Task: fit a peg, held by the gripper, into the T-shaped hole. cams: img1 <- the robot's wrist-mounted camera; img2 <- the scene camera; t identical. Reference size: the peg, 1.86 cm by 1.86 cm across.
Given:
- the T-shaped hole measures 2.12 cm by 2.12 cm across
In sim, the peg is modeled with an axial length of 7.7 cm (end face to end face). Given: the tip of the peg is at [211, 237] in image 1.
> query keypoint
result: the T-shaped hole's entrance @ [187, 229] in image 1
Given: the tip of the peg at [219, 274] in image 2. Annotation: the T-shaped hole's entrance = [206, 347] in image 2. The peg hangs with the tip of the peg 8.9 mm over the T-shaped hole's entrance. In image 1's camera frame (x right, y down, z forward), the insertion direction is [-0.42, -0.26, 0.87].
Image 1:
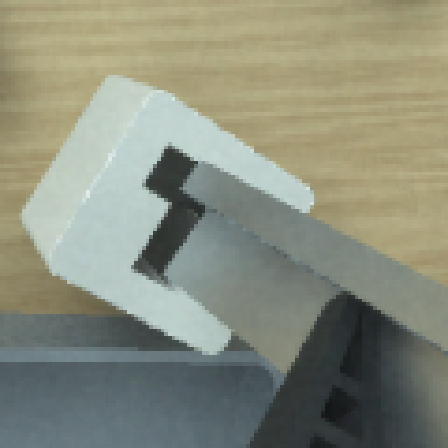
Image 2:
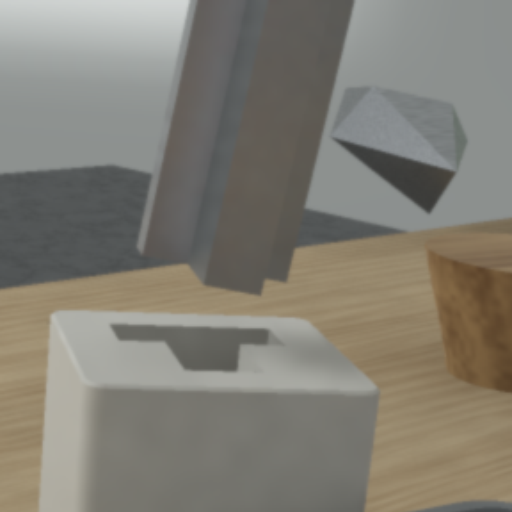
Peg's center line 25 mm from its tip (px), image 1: [279, 282]
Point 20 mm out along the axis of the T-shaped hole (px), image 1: [221, 255]
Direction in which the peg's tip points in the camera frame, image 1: [-0.52, -0.31, 0.79]
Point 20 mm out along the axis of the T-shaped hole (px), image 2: [221, 185]
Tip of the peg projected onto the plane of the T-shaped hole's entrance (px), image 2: [212, 345]
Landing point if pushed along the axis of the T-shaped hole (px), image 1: [196, 226]
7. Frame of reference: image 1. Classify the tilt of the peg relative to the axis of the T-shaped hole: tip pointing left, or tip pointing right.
Left
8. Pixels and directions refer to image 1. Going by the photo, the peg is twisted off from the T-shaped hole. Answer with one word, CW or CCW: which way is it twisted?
CW
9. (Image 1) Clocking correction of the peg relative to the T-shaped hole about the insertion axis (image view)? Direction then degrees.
CCW 3 deg
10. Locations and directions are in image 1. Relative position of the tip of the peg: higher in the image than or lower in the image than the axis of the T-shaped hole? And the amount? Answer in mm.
0.4 mm higher
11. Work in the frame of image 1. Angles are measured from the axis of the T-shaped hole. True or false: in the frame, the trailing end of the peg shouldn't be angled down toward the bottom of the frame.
True
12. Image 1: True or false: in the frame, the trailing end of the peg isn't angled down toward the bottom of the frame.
False
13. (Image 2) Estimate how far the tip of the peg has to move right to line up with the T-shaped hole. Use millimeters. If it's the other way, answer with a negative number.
-0.8
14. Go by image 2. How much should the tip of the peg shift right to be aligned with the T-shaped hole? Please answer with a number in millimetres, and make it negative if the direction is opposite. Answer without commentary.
-0.8
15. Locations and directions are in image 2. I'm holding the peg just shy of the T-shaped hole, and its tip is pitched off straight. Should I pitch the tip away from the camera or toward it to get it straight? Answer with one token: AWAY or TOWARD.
AWAY
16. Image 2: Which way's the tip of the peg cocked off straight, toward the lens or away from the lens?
Toward
